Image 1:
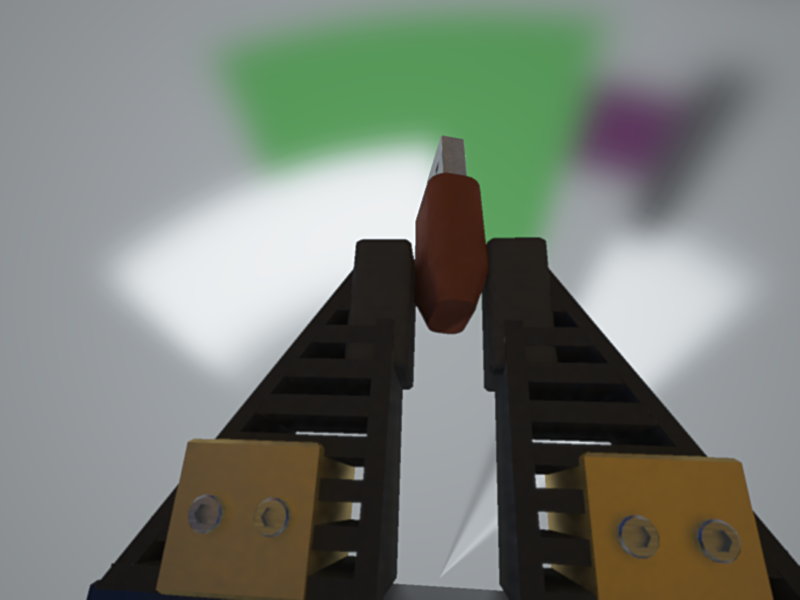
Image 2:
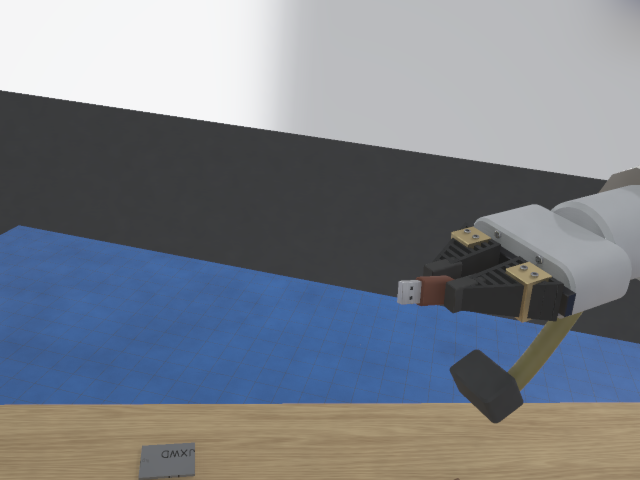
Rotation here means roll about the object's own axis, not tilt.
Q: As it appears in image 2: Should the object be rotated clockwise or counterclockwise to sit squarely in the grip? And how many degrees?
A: clockwise, 15.6°

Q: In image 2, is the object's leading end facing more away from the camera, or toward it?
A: toward

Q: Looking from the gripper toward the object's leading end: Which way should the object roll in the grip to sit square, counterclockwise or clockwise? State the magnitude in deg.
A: counterclockwise, 15.6°

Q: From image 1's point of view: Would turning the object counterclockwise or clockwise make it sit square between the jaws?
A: counterclockwise
